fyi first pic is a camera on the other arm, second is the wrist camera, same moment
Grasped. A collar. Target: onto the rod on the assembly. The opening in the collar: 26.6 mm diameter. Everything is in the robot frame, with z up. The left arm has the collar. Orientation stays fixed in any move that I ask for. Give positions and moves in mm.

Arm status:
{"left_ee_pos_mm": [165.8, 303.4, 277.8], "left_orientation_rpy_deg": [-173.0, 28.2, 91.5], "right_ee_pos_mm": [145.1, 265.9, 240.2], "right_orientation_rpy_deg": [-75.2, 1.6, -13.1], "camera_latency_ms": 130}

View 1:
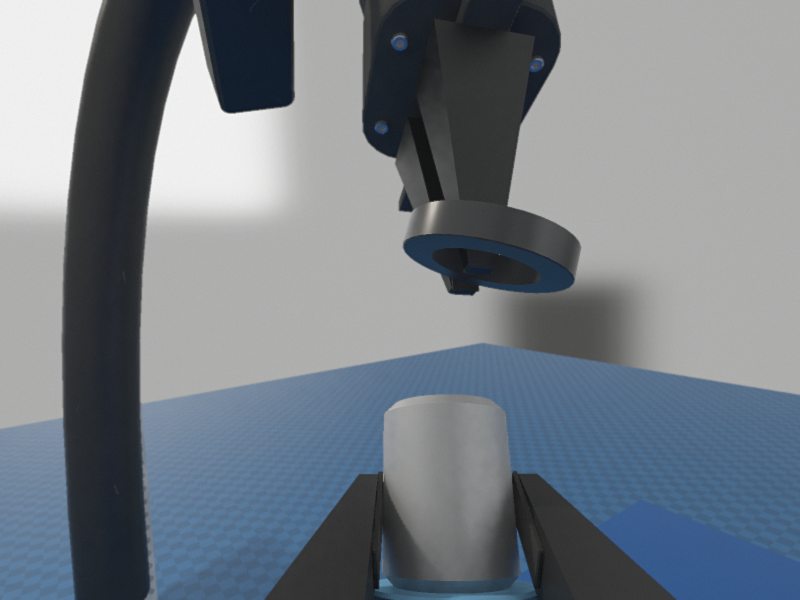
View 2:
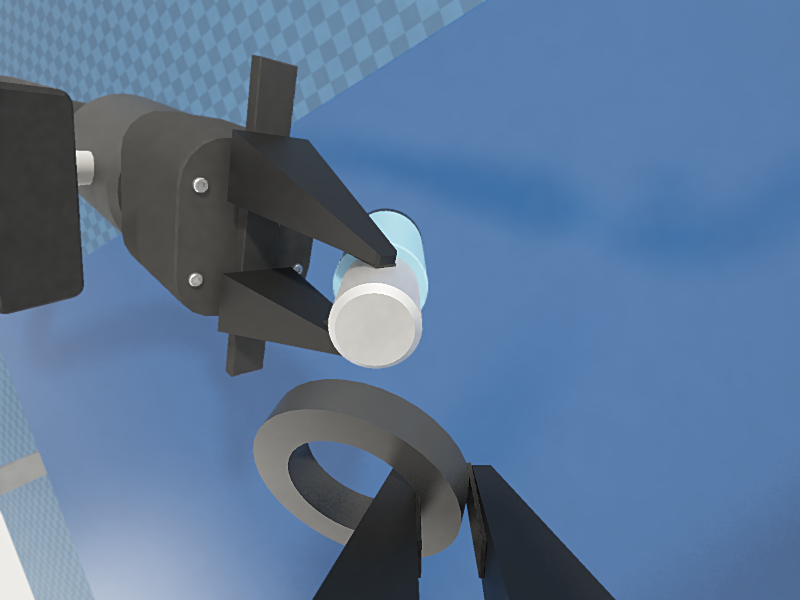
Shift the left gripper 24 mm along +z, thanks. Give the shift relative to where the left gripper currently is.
[0.0, 0.0, 24.0]
